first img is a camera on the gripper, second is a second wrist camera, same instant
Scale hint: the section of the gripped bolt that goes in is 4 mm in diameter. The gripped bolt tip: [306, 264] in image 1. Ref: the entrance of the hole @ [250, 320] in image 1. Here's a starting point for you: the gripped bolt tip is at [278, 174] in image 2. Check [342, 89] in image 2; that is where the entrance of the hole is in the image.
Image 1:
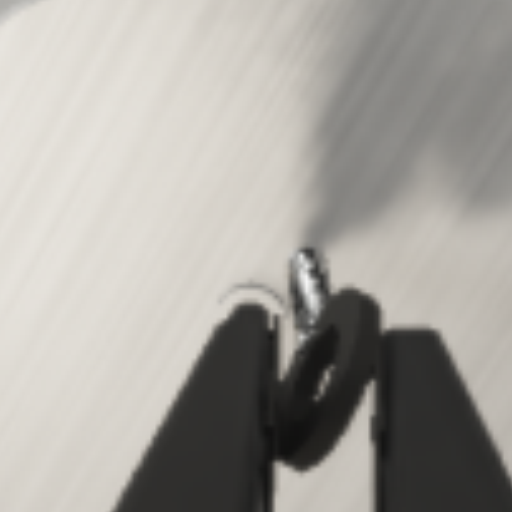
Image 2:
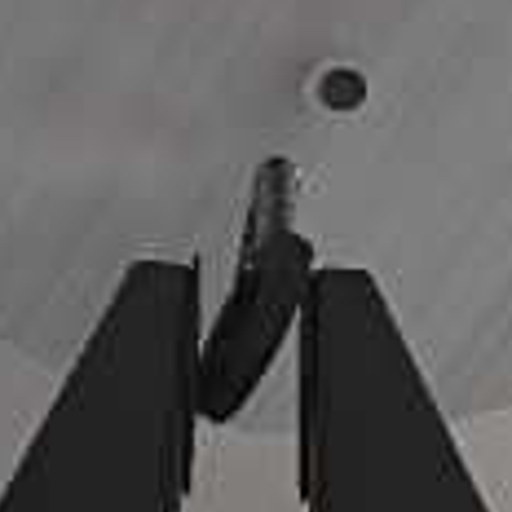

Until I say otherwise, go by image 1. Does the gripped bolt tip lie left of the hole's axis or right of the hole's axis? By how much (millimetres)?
right, 4.9 mm
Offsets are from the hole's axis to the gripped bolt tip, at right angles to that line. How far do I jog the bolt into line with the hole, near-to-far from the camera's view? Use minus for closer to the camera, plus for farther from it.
+7.7 mm
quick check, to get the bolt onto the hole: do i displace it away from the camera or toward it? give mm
away from the camera, 7.7 mm
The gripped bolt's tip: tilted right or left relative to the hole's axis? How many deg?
left, 5 degrees
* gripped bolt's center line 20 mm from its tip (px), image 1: [323, 364]
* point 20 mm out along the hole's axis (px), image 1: [238, 425]
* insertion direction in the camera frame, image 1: [0.06, -0.26, 0.96]
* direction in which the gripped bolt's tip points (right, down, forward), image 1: [-0.04, -0.26, 0.97]
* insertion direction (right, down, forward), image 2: [0.06, -0.36, 0.93]
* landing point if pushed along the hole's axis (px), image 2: [278, 160]
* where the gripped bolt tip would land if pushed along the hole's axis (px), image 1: [306, 253]
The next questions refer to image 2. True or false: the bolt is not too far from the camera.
False
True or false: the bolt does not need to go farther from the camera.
True
